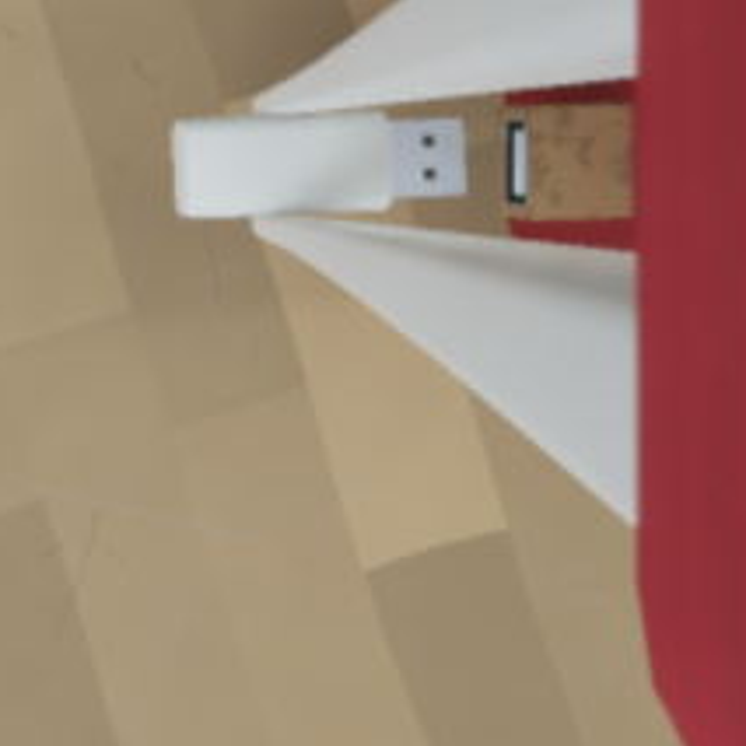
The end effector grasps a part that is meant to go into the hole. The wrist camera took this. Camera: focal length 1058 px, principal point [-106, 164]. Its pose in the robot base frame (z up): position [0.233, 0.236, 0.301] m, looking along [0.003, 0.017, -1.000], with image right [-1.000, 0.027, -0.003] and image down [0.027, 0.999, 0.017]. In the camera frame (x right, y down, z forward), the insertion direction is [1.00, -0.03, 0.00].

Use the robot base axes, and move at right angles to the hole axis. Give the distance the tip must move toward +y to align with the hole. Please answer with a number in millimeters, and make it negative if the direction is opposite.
1.1

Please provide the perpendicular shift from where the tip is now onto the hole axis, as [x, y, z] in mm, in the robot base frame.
[0.0, 1.1, 4.8]

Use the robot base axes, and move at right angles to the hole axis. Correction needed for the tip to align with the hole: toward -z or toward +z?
+z

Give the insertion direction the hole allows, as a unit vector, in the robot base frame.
[-1.00, 0.00, 0.00]

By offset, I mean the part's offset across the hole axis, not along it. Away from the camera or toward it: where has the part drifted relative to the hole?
Away from it

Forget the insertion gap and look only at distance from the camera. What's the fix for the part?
Move it toward the camera.

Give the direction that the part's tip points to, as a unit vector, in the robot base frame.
[-1.00, -0.02, 0.00]

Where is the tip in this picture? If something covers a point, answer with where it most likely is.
[458, 156]

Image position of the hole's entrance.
[515, 162]

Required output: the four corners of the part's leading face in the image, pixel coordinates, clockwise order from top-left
[449, 118], [464, 117], [467, 194], [452, 193]

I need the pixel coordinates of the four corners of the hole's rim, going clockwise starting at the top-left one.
[505, 121], [524, 121], [526, 204], [506, 202]

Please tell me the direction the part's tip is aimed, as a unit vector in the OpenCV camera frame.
[1.00, -0.05, -0.01]

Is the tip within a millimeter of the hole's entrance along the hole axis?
No

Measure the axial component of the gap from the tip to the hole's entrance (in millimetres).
6.2 mm

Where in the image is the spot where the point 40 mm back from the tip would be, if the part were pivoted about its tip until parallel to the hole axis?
[204, 163]

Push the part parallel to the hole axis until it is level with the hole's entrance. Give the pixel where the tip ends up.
[497, 155]
